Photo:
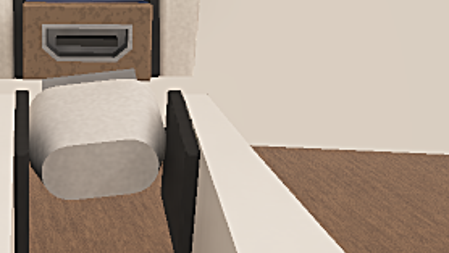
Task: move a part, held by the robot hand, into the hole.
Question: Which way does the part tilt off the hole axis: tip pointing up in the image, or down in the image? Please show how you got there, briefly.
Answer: Tip at (89, 86)
20 mm back along its center line: (97, 147)
If it were straight, that would be at (91, 105)
The difference has a component of 43.3 px down in the image
At about 7.35 px/mm, that's 43.3 / 7.35 = 5.9 mm
Its rear end leans asin(5.9 / 20) = 17° that way, so its tip points up in the image
Final answer: Up
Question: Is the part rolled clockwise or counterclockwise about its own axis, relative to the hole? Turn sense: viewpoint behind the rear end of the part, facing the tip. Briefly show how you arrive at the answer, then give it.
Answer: Across its tip, its midline runs from (43, 91) to (135, 81)
Matched to the hole, that would run from (43, 86) to (135, 86)
So it's rolled about 7° counterclockwise
Final answer: Counterclockwise
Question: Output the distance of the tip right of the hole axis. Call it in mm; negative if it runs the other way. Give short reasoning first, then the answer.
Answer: Tip at (89, 86), hole at (86, 43)
Gap along the axis ≈ 28.5 mm
Pushed straight in, it lands at (87, 66)
Its miss has a component of 0.5 px right
Scale that way ≈ 5.58 px/mm
Offset = 0.5 / 5.58 = 0.1 mm
Final answer: +0.1
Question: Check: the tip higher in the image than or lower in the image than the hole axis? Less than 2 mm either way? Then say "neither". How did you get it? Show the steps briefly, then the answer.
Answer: Tip at (89, 86), hole at (86, 43)
Gap along the axis ≈ 28.5 mm
Pushed straight in, it lands at (87, 66)
Its miss has a component of 23.8 px down in the image
Scale that way ≈ 5.55 px/mm
Offset = 23.8 / 5.55 = 4.3 mm
Final answer: Lower
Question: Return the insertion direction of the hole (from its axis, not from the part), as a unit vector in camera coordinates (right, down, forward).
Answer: [0.04, -0.17, 0.98]
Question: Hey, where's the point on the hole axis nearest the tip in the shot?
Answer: (89, 58)
